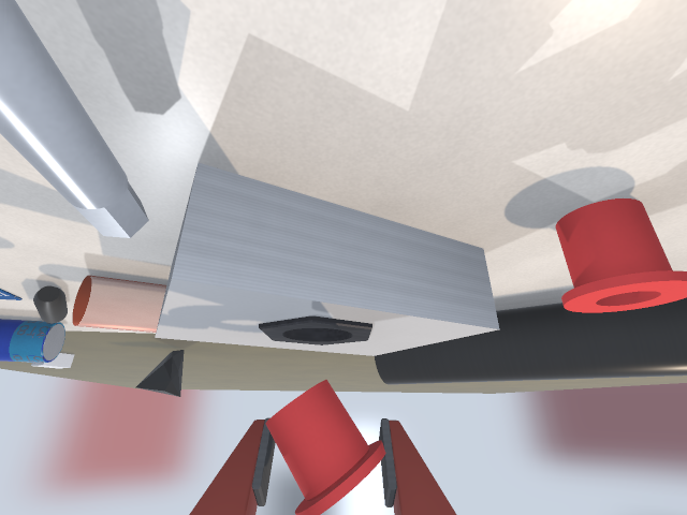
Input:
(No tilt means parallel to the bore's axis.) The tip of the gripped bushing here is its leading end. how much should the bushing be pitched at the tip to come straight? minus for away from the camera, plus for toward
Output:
+4°

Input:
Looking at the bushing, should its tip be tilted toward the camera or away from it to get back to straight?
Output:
toward

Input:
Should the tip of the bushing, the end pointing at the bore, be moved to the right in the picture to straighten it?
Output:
Yes

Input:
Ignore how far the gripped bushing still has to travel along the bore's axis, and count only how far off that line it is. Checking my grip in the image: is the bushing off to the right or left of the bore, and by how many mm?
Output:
Left, 4.5 mm
